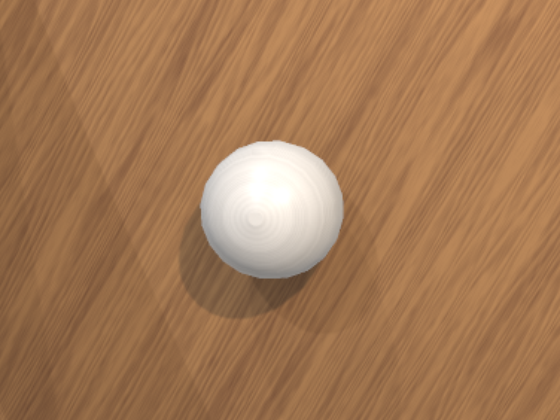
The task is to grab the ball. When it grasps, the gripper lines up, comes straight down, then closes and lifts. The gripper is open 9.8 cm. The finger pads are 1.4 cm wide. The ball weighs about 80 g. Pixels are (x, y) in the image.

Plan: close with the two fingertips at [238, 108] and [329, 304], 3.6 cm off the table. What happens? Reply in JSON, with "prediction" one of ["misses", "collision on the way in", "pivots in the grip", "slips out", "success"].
{"prediction": "success"}
